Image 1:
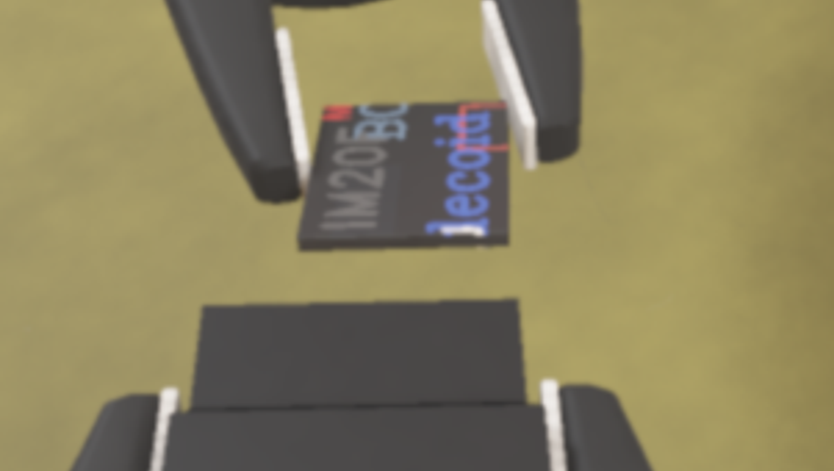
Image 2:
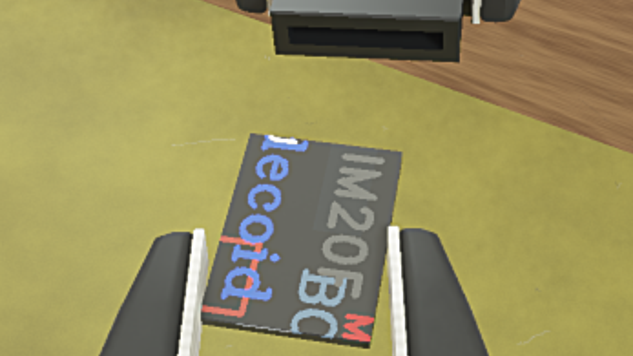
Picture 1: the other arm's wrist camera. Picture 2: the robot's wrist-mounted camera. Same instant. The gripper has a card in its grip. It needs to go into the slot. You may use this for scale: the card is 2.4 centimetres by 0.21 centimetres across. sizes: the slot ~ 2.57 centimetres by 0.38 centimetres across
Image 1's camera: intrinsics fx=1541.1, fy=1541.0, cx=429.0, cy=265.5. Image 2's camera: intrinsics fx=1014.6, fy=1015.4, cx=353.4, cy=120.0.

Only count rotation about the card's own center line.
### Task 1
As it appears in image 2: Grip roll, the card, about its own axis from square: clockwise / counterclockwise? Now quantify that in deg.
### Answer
2 degrees counterclockwise

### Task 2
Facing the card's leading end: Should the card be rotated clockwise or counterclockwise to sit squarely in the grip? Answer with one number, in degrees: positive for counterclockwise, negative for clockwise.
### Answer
2

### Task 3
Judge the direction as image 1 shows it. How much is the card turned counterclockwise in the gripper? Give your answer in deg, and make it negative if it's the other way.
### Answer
-2
